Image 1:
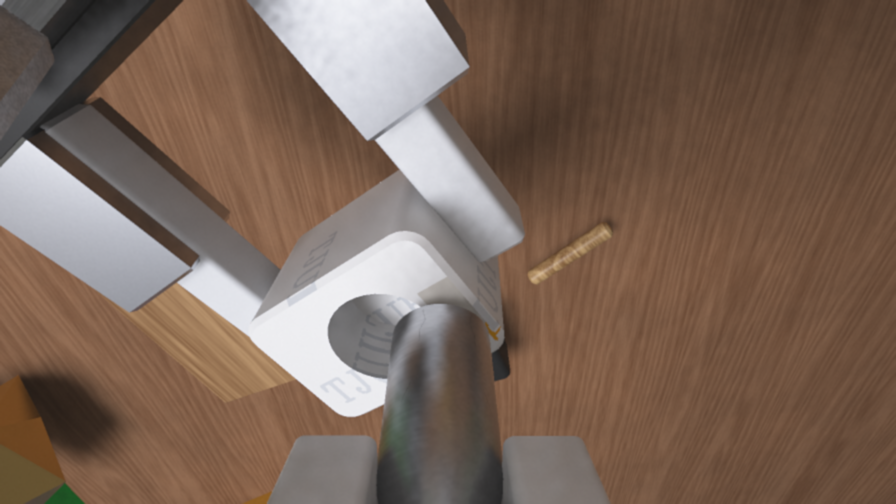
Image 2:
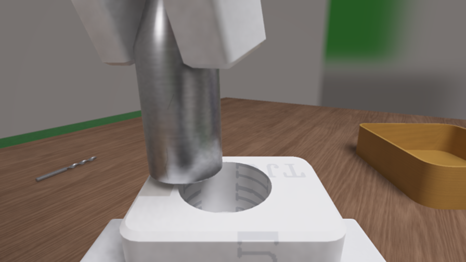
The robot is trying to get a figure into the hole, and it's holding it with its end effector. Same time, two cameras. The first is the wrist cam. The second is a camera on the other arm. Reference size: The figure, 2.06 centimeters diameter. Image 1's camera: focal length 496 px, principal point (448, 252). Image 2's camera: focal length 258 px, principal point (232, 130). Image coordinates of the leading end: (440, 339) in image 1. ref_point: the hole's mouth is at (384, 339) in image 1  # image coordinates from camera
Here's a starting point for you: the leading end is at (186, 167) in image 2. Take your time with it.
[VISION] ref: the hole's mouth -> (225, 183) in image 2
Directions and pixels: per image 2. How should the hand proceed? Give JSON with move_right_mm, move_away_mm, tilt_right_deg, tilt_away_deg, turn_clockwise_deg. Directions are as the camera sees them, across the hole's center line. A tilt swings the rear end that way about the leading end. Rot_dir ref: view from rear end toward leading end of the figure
{"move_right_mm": 10.4, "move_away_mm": -7.1, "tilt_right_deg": 1, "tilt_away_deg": -3, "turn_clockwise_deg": 0}
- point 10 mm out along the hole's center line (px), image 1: (376, 373)
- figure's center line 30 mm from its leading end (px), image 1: (439, 470)
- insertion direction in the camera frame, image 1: [0.04, -0.54, 0.84]
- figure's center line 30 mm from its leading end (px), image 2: (178, 58)
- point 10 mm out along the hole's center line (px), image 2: (224, 149)
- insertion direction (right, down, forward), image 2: [0.00, 0.94, 0.35]
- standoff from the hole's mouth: 2 mm
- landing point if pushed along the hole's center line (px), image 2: (187, 172)
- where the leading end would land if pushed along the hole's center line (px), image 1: (441, 334)
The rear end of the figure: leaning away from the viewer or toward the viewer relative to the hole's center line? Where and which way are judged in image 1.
away
